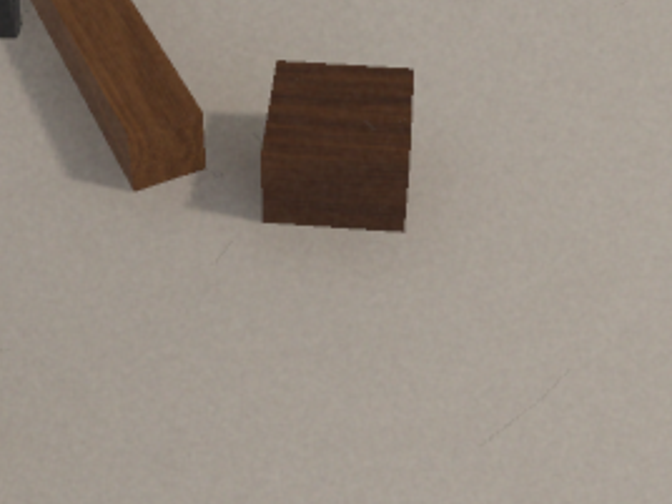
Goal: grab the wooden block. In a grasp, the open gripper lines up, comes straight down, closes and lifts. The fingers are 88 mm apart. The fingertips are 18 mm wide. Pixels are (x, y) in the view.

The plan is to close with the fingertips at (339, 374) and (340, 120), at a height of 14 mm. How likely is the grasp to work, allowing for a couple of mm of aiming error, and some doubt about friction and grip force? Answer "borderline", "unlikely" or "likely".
unlikely
